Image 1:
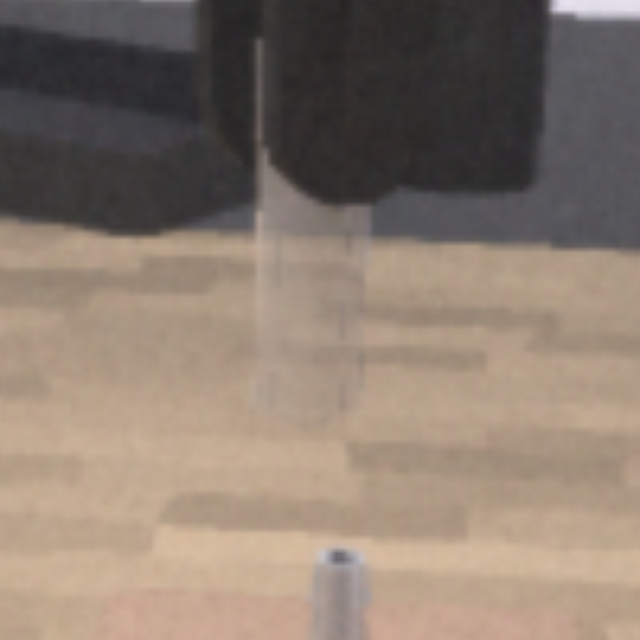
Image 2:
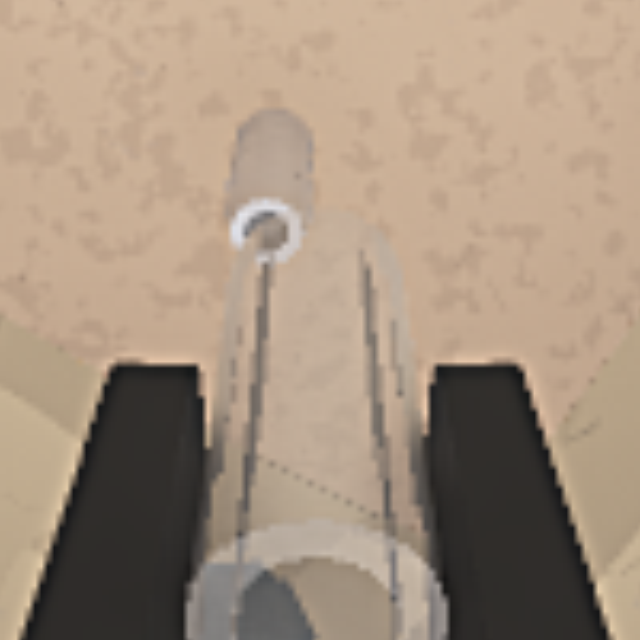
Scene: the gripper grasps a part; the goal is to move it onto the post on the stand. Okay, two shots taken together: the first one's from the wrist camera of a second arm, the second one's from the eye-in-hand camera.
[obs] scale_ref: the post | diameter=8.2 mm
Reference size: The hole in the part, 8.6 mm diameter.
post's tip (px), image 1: (341, 557)
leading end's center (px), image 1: (307, 407)
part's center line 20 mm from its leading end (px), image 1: (311, 247)
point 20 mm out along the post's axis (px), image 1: (346, 406)
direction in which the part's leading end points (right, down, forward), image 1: [-0.03, 0.88, 0.48]
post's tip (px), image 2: (266, 232)
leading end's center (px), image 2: (316, 283)
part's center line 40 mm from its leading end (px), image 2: (316, 573)
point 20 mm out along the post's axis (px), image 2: (258, 326)
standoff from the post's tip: 18.9 mm
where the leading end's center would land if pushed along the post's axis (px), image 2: (316, 198)
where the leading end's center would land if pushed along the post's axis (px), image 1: (302, 549)

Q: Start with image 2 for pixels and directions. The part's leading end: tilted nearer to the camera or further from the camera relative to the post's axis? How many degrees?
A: 0°

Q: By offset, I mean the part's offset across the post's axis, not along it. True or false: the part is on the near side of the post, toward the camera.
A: True

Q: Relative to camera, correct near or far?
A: Far

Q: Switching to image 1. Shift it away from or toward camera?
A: Toward

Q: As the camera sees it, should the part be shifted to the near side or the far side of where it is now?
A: the near side
